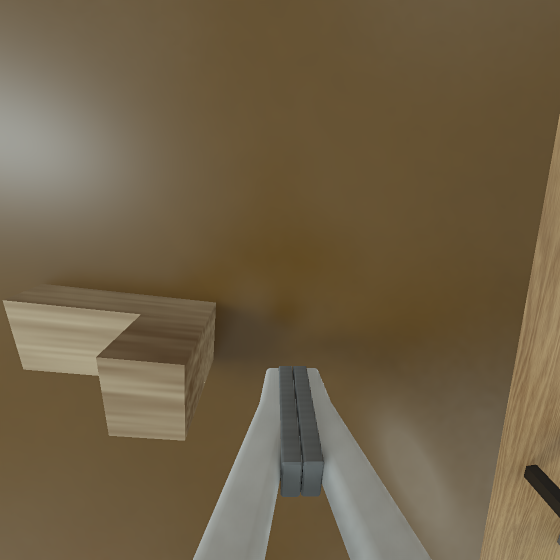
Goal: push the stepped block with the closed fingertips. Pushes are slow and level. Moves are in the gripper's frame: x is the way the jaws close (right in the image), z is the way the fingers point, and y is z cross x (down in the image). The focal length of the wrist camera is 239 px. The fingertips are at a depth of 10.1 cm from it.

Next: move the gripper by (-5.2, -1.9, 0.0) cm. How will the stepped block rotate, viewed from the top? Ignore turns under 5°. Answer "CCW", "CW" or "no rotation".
CCW
